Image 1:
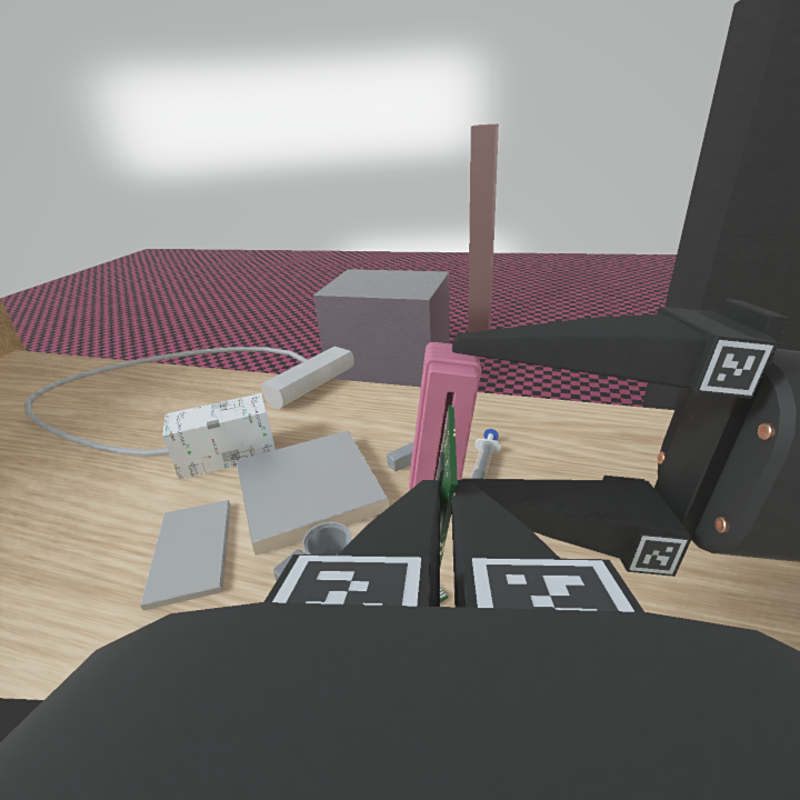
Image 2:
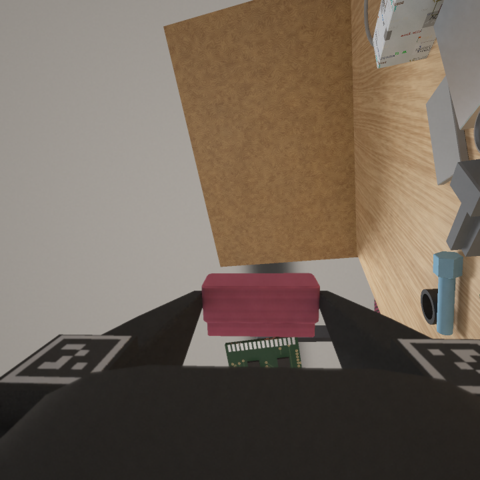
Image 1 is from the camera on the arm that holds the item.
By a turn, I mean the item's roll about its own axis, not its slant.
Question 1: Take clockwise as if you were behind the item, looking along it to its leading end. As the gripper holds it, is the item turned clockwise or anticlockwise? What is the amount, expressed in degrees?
Clockwise, 9°
